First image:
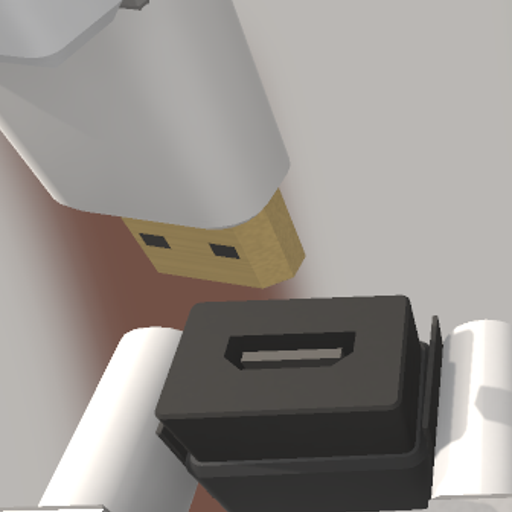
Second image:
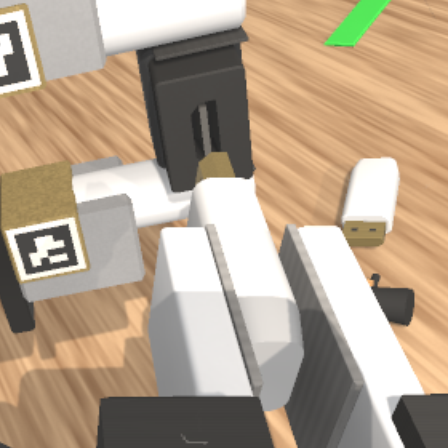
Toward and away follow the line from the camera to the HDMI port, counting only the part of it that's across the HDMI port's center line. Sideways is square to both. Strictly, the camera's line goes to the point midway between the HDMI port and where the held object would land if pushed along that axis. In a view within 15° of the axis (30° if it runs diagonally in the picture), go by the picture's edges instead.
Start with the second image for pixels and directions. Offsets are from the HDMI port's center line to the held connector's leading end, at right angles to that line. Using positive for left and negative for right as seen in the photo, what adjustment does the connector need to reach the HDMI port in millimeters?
-3 mm
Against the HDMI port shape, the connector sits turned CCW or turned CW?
CW
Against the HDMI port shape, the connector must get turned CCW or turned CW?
CCW
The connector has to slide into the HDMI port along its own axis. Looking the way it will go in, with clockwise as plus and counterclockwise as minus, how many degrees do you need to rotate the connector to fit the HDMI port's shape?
-14°
